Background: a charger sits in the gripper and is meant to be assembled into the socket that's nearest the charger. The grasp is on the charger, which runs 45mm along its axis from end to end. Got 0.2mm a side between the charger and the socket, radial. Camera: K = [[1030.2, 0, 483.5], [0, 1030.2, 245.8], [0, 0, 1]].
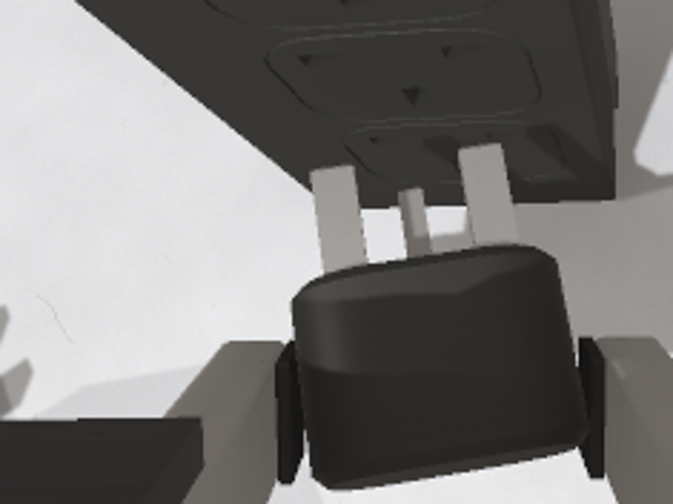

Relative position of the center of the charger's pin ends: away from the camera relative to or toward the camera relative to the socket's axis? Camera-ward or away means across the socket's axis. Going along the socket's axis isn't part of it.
away

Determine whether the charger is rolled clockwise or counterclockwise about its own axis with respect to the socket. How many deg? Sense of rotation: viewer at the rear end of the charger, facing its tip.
clockwise, 12 degrees

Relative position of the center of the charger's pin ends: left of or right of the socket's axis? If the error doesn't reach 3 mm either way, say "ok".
ok

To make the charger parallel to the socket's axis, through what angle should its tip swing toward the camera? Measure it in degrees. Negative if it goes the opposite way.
3

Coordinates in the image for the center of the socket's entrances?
(408, 80)

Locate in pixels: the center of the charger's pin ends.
(408, 180)

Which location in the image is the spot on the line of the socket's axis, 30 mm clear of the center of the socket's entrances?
(402, 264)

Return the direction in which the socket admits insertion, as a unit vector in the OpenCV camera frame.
[0.01, -0.97, 0.23]

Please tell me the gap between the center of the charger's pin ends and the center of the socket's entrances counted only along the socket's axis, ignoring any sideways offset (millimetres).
15.9 mm

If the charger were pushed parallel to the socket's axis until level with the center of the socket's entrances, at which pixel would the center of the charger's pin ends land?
(411, 86)
